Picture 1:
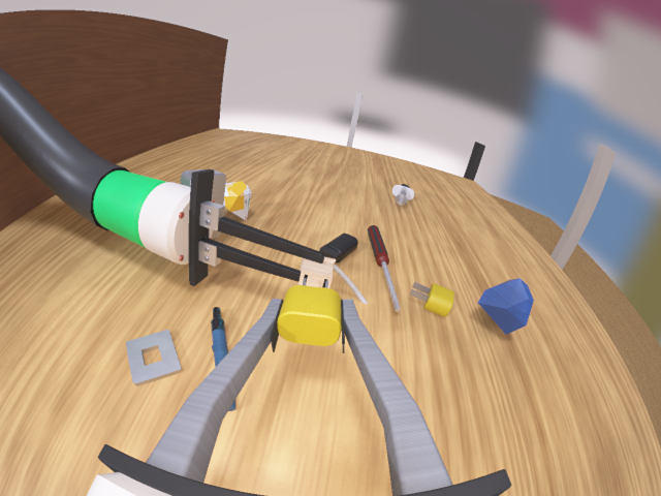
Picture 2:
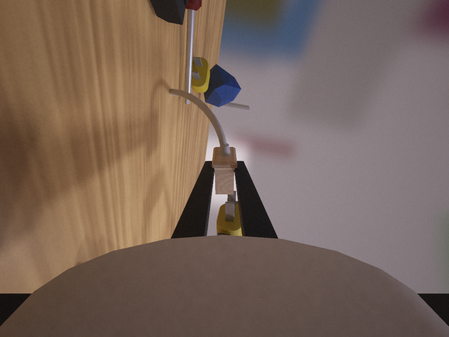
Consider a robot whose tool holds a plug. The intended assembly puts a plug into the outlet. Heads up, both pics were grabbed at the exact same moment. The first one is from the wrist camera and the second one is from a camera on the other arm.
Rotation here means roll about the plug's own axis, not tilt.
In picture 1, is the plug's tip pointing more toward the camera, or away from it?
away
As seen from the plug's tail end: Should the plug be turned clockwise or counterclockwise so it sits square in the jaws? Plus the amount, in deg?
6° counterclockwise
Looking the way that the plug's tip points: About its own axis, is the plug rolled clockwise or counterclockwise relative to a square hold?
clockwise
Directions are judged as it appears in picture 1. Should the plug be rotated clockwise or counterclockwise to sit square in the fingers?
counterclockwise
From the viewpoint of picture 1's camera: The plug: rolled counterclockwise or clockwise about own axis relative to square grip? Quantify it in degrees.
6° clockwise
